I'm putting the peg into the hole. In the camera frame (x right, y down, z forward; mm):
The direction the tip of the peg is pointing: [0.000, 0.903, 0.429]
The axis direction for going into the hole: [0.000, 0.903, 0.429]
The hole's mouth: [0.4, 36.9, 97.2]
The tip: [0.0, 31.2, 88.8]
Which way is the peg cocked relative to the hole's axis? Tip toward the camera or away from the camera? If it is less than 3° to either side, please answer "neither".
neither

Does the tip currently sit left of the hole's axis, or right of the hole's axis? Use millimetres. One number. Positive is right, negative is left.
-0.4

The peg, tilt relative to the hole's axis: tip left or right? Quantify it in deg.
0°

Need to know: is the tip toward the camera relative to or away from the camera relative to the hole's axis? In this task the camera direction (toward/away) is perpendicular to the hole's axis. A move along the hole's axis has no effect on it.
toward
